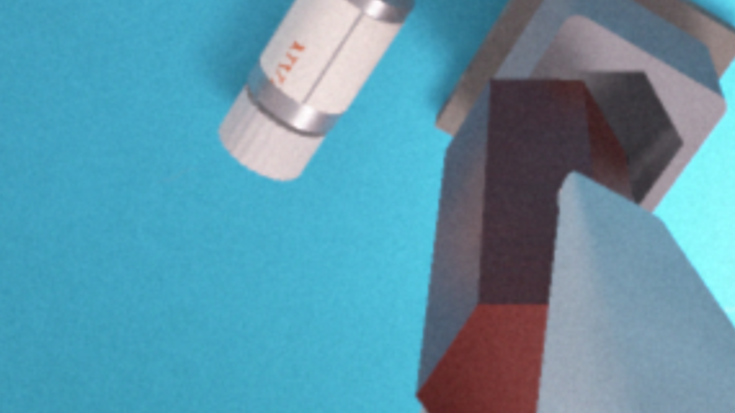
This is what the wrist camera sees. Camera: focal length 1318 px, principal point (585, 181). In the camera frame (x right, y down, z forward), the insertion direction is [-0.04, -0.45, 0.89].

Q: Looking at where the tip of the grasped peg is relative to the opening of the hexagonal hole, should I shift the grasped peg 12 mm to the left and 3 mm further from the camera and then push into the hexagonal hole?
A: No. That move goes the wrong way. Move the grasped peg 12 mm to the right and 3 mm further from the camera. Then push it straight in.
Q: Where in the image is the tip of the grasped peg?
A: (535, 151)
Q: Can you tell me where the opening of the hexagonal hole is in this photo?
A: (596, 141)
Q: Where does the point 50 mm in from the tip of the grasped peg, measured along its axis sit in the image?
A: (538, 287)
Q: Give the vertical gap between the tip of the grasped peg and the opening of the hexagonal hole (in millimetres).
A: 9 mm
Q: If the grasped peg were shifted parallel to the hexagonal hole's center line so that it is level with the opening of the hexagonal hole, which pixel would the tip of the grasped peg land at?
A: (535, 132)
